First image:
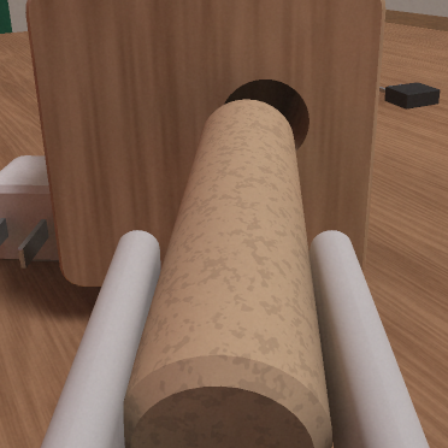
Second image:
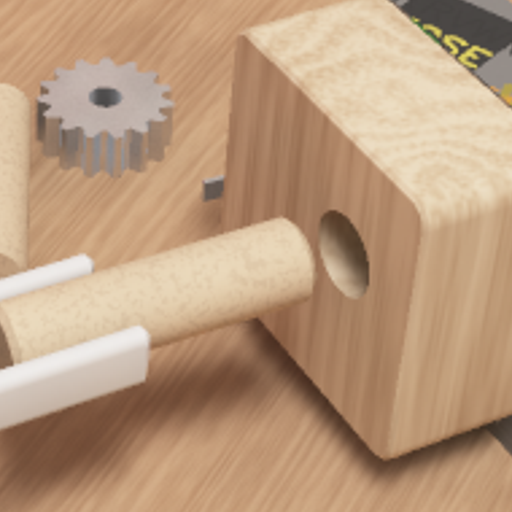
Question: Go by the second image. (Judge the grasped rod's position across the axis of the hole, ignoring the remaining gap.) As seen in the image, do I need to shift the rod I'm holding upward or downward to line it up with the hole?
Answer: downward
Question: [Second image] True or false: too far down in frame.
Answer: False
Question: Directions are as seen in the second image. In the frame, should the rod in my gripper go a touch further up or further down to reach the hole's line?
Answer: down
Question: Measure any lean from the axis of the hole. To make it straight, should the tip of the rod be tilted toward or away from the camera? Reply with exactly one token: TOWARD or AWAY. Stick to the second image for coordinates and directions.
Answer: AWAY
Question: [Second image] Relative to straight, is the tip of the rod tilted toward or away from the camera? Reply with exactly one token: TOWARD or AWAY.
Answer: TOWARD
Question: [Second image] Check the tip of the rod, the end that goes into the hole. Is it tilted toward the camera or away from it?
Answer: Toward the camera
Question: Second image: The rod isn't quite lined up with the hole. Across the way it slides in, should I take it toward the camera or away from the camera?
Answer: toward
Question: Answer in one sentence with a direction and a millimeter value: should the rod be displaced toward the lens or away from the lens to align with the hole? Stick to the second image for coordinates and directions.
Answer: It should be displaced 3.5 mm toward the lens.
